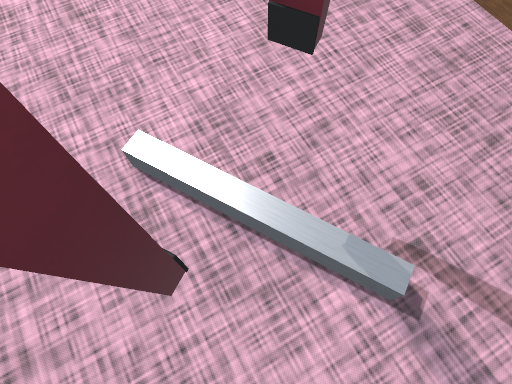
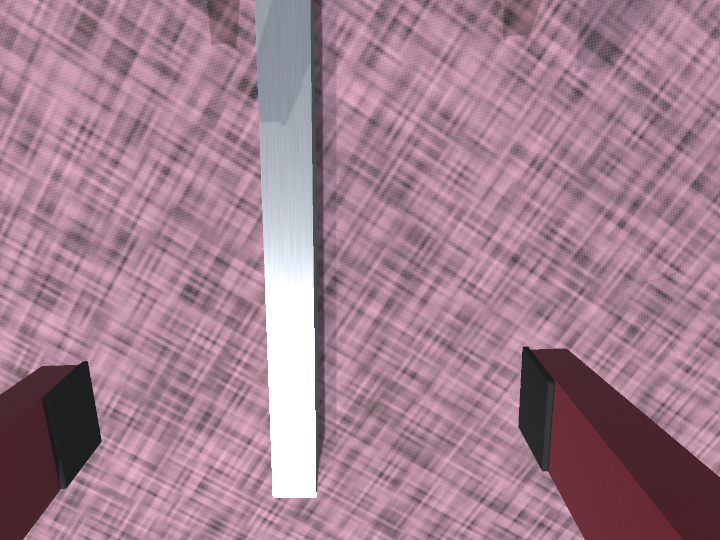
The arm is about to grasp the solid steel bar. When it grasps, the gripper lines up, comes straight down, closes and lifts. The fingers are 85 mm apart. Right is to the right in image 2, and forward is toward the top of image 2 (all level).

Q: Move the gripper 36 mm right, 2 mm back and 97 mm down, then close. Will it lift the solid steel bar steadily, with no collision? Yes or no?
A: No

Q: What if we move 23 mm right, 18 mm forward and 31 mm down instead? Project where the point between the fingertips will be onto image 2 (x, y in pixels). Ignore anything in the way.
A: (408, 267)

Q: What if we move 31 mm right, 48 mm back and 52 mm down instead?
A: (422, 452)

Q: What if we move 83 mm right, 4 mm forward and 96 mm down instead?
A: (552, 255)

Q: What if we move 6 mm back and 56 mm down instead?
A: (321, 322)

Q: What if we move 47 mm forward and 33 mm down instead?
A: (313, 145)

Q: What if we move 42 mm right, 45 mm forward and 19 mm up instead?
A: (579, 180)

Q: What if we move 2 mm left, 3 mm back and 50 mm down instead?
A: (312, 320)

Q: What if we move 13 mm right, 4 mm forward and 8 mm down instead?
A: (373, 357)
